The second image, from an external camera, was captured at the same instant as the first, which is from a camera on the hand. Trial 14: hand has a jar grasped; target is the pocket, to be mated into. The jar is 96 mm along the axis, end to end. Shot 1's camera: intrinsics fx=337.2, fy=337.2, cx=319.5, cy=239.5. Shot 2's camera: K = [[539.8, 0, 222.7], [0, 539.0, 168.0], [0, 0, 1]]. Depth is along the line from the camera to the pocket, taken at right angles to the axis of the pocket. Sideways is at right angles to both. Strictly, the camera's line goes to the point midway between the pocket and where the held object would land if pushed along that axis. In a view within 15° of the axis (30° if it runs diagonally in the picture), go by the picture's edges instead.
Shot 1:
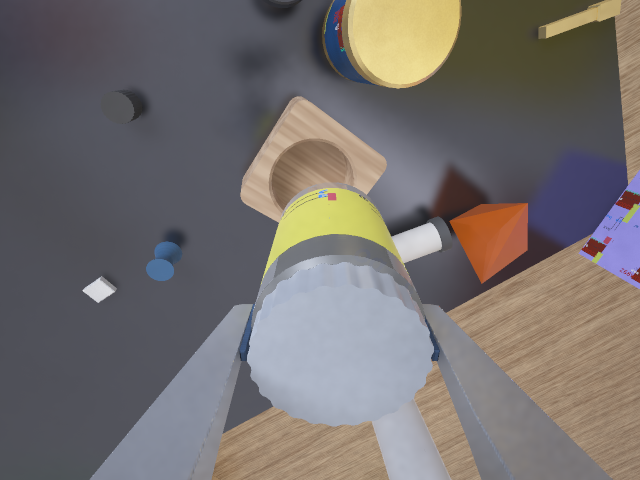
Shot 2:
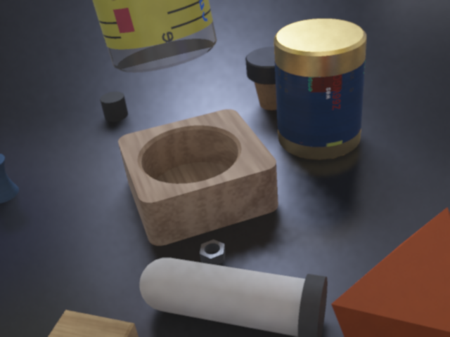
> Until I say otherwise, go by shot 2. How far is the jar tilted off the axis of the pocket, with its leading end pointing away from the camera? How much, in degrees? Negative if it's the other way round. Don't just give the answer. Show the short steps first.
If it were straight, the jar would be seen about 68° from end-on
It's seen about 76° from end-on
Its back end leans 76 - 68 = 8° farther from the camera, so its leading end points closer to the camera
=> -8
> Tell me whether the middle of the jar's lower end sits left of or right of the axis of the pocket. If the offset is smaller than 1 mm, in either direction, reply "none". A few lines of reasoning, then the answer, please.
Leading end at (165, 54), pocket at (189, 152)
Gap along the axis ≈ 66.2 mm
Pushed straight in, it lands at (182, 157)
Its miss has a component of 7.2 px left
Scale that way ≈ 1.66 px/mm
Offset = 7.2 / 1.66 = 4.3 mm
=> Left
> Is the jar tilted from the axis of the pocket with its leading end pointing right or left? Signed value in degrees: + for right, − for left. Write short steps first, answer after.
Leading end at (165, 54)
20 mm back along its center line: (155, 17)
If it were straight, that would be at (159, 17)
The difference has a component of 3.4 px left
At about 1.96 px/mm, that's 3.4 / 1.96 = 1.7 mm
Its back end leans asin(1.7 / 20) = 5° that way, so its leading end points right
=> 5
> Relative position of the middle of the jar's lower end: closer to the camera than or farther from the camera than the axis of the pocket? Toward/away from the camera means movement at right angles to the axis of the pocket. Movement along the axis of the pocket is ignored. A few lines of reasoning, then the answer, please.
Shot 2: leading end at (165, 54), pocket at (189, 152)
Shot 1: leading end at (330, 231), pocket at (313, 184)
Let g be the gap along the axis, d the offset away from shot 2's camera, and s the offset to the right in shot 2
s ≈ -4.4 mm
In shot 2 it looks 53.3 mm out along the axis: 0.84 g + 0.54 d = 53.3
In shot 1 it looks 27.3 mm out along the axis: 0.33 g - 0.89 d - 0.32 s = 27.3
Solving: g = 66.3 mm, d = -4.5 mm
=> Closer
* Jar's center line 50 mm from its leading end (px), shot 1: (334, 279)
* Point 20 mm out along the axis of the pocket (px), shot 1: (318, 193)
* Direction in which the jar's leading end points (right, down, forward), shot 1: [0.00, -0.42, 0.91]
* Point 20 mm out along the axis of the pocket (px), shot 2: (184, 124)
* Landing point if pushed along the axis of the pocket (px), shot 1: (313, 192)
